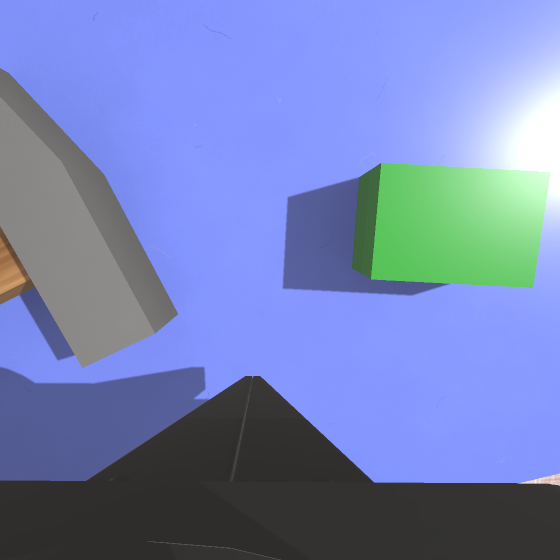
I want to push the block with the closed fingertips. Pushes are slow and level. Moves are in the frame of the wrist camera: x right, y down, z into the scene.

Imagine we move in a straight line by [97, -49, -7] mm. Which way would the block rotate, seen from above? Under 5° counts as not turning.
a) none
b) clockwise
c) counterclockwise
c

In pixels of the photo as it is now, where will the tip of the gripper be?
[534, 250]

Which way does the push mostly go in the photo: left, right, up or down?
right
